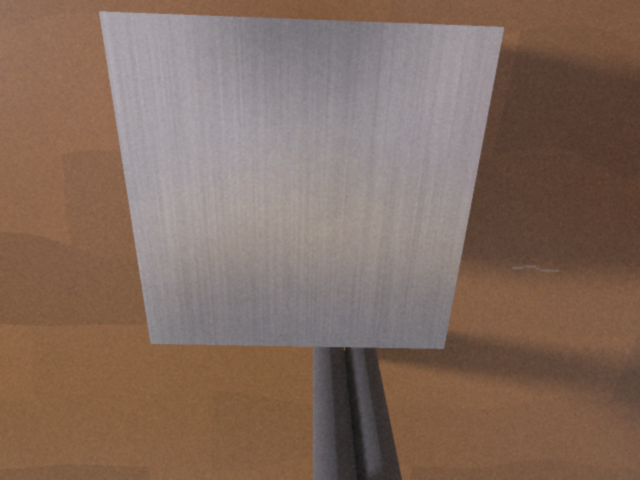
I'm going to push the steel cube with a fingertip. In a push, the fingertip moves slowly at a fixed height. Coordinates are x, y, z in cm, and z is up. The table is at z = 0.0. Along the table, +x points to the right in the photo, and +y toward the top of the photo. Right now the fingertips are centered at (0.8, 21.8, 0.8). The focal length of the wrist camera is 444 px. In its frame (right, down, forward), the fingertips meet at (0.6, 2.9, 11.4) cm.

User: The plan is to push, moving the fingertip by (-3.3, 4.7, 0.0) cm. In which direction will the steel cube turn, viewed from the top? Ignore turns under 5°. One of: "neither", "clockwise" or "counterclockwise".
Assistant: clockwise
